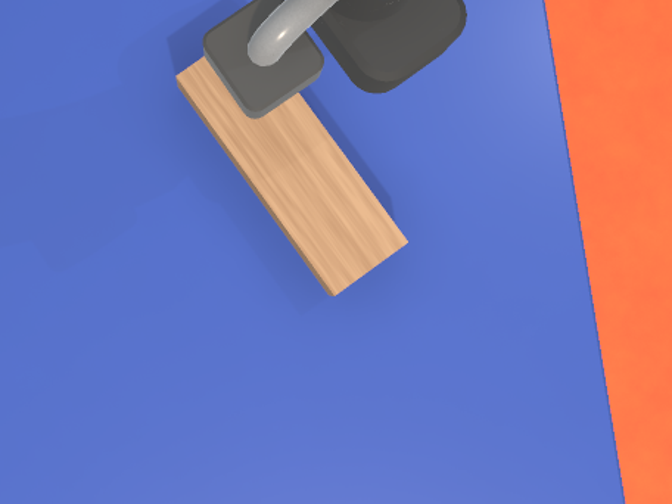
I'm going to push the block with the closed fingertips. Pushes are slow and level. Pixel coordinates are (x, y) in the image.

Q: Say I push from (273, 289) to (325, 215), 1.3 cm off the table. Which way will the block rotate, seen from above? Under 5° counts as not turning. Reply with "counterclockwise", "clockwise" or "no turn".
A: counterclockwise
